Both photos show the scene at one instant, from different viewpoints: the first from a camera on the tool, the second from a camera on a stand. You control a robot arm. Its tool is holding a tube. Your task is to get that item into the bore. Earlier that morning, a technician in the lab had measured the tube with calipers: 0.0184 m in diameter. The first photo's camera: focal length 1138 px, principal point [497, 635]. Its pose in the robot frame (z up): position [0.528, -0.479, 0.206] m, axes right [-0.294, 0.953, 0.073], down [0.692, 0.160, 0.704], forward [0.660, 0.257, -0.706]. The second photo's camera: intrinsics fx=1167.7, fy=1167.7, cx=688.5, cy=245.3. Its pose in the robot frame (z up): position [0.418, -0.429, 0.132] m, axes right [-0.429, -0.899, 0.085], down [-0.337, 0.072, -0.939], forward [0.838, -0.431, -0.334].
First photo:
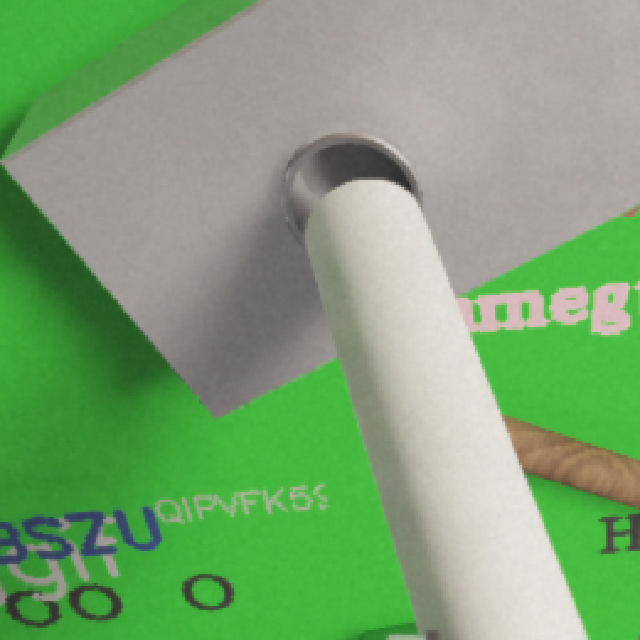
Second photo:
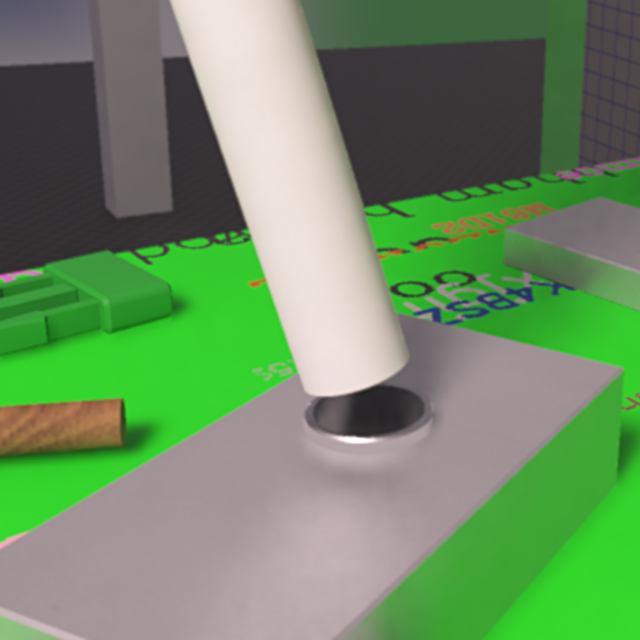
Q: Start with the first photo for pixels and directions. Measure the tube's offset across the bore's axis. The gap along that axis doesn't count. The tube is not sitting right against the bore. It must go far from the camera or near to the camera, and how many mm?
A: Near to the camera, by 1 mm.
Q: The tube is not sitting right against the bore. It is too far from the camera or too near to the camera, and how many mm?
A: Too far from the camera, by 1 mm.
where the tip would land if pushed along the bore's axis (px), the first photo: [365, 211]
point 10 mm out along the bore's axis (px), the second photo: [369, 357]
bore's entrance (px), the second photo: [369, 409]
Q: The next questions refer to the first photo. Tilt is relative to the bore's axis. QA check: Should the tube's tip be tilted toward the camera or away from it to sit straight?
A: The tip should be tilted 10° away from the camera.
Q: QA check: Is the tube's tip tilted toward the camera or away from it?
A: The tip is tilted 10° toward the camera.
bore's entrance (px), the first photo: [353, 205]
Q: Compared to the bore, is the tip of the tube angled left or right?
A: Left.
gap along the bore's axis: 8 mm
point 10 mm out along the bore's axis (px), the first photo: [351, 234]
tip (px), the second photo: [356, 370]
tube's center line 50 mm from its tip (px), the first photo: [445, 471]
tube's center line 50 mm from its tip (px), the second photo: [266, 93]
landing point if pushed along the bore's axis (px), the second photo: [357, 409]
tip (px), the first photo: [365, 233]
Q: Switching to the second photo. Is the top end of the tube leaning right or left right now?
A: Left
